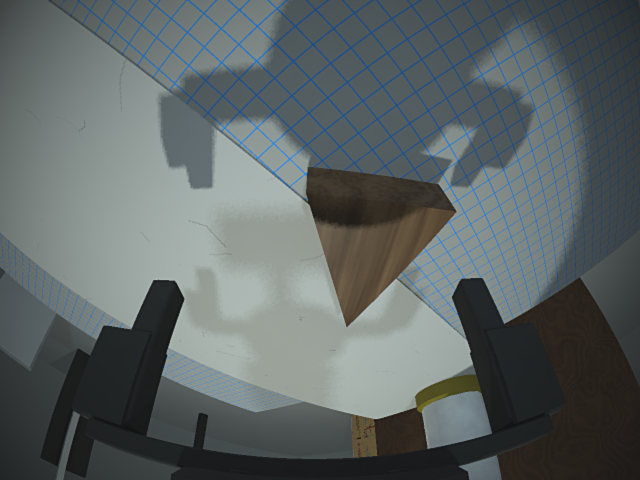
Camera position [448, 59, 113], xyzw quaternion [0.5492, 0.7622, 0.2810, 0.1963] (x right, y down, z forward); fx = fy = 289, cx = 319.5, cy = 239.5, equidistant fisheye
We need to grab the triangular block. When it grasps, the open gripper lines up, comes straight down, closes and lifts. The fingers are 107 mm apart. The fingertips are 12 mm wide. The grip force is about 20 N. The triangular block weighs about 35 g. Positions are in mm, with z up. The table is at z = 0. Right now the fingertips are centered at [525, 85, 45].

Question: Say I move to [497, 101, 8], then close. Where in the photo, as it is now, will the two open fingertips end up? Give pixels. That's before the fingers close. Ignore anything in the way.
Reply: [246, 190] and [482, 193]

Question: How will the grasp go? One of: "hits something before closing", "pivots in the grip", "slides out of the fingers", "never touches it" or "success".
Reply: success

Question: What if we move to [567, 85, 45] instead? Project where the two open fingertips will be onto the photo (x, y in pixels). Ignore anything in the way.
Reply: [186, 338] and [401, 341]

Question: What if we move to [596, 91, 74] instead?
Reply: [188, 407] and [390, 414]

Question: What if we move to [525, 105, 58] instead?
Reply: [224, 329] and [498, 318]
